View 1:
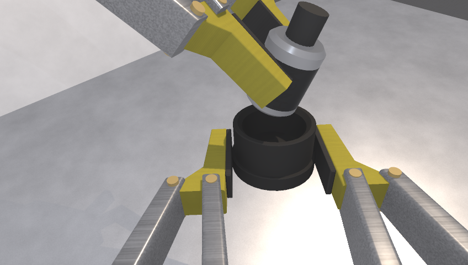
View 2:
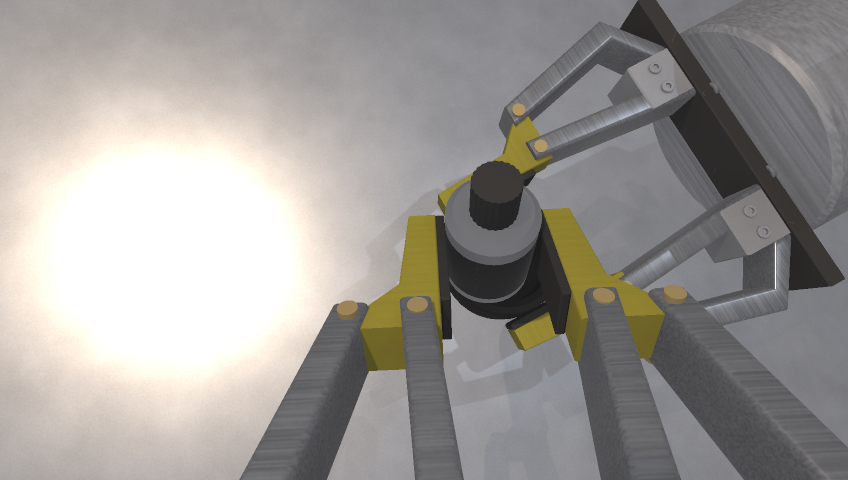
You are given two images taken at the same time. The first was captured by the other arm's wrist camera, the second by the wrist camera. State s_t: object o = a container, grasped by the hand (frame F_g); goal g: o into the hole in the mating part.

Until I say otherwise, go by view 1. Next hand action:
Swing the container's tail end 20° left and 7° away from the camera, pivoting on its leading end. Shift the container 2.1 mm right and 8.5 mm towards the camera. Then push it straight in.
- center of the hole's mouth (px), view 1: (273, 120)
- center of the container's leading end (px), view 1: (269, 101)
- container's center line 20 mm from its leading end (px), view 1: (286, 65)
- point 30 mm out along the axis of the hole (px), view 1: (276, 56)
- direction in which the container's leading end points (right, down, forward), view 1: [-0.28, 0.70, 0.66]
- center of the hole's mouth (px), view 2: (507, 254)
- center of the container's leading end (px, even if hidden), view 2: (486, 268)
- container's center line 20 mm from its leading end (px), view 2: (490, 235)
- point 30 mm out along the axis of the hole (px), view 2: (522, 239)
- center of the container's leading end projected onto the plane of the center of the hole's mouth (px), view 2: (484, 270)
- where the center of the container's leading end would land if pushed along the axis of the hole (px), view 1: (269, 111)
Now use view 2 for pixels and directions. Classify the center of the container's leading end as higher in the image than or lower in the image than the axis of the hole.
lower
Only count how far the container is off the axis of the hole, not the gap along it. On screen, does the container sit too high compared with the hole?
No
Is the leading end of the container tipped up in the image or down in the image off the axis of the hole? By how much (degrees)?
down, 21°
